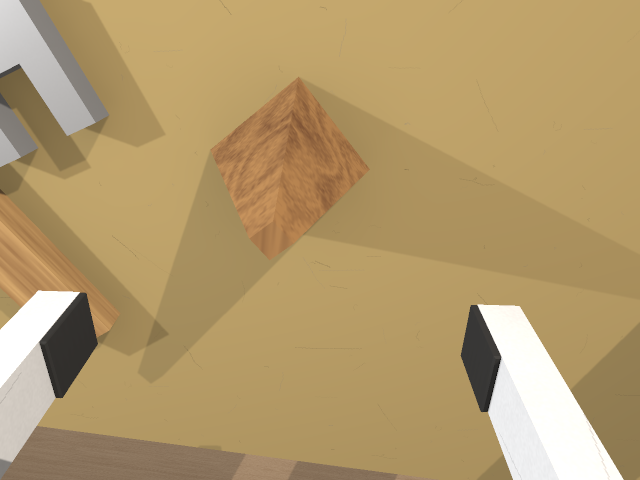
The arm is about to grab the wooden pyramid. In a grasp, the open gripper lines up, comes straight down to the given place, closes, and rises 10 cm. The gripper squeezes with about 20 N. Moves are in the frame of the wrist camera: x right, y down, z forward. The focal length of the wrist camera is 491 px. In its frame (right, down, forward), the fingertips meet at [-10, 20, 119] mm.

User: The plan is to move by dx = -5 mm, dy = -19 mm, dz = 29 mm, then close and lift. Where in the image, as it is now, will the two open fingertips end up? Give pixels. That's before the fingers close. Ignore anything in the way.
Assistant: [120, 239] and [418, 248]

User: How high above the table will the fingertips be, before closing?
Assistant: 72 mm

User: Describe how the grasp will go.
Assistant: It's held firmly, and lifts cleanly.
